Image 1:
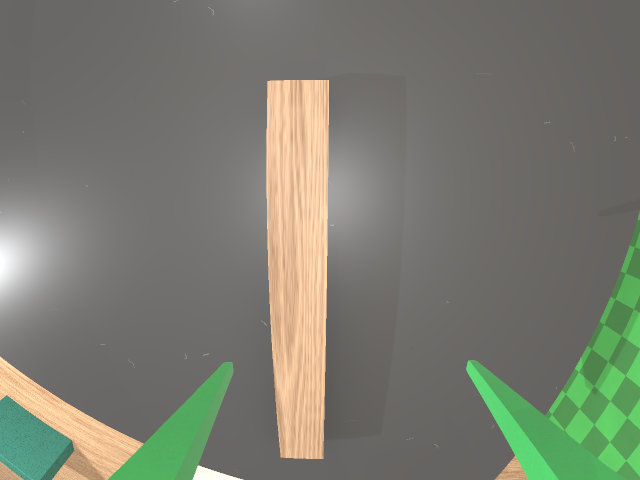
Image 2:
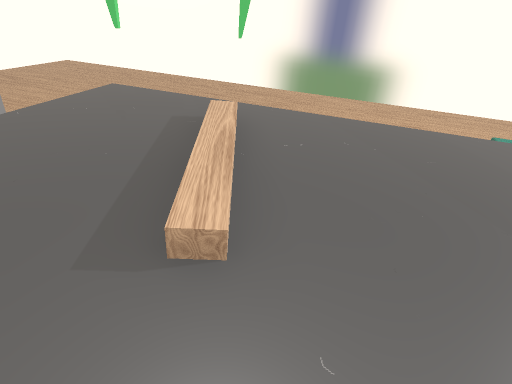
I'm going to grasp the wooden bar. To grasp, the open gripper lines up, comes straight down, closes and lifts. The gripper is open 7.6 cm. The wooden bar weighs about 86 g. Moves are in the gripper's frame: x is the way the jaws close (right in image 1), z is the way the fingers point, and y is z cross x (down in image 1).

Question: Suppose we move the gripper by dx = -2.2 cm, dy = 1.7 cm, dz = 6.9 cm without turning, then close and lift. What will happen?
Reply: The fingers miss it, and close on air.

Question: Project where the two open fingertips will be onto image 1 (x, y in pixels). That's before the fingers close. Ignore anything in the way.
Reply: (229, 319) and (372, 322)

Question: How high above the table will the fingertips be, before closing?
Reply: 2.7 cm
